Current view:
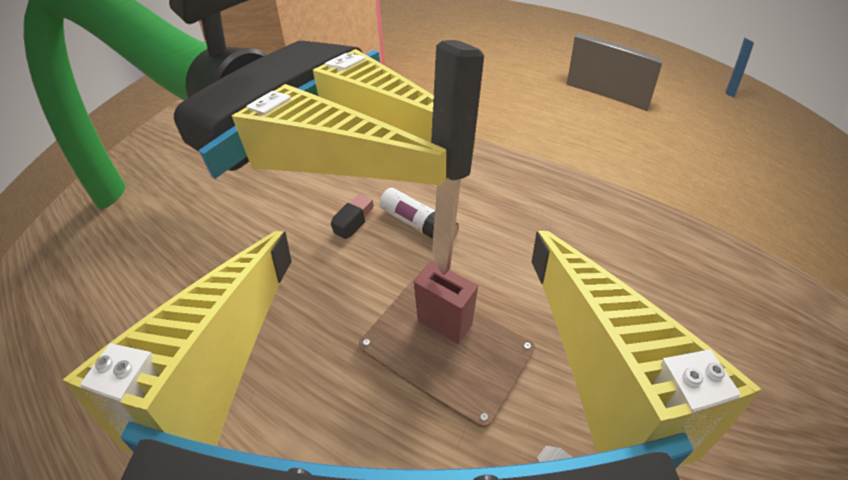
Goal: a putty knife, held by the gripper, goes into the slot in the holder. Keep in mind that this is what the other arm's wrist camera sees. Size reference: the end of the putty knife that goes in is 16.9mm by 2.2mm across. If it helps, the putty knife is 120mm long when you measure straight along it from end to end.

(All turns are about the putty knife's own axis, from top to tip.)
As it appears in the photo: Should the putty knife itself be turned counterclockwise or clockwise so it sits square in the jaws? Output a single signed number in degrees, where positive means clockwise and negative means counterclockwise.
-30
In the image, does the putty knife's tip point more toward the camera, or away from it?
away
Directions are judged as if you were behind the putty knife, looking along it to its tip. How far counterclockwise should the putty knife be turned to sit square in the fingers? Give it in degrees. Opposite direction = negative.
+30
